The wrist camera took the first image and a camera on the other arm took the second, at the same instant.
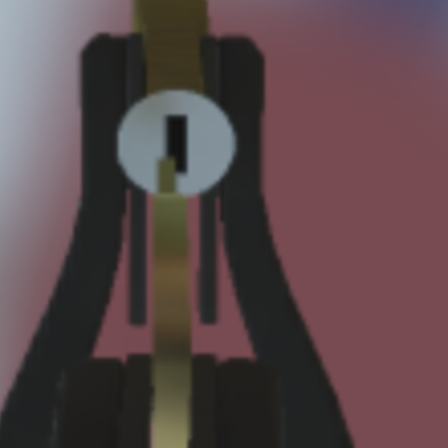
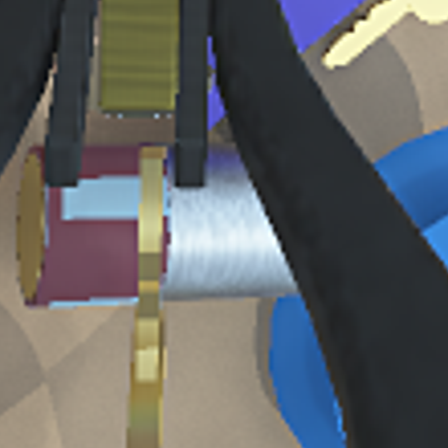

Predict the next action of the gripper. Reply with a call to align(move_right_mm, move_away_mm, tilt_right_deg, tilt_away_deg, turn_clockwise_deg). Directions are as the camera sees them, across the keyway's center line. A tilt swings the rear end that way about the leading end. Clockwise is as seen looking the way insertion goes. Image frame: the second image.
align(-1.3, 0.0, 0, 0, 0)
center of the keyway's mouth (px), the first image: [176, 144]
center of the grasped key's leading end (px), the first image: [165, 175]
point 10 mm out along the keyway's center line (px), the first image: [178, 183]
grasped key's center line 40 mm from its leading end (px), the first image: [171, 376]
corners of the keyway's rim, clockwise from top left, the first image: [164, 114], [187, 114], [186, 174], [165, 174]
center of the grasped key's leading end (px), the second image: [152, 152]
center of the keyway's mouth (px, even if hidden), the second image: [139, 75]
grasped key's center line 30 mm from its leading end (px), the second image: [146, 418]
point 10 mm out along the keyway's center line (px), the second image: [136, 172]
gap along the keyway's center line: 8 mm
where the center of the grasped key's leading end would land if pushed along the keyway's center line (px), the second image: [155, 75]
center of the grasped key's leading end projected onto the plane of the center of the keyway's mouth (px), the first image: [164, 144]
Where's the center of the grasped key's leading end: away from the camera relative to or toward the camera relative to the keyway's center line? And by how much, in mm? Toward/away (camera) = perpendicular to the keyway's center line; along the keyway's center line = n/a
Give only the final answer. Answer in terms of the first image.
0 mm
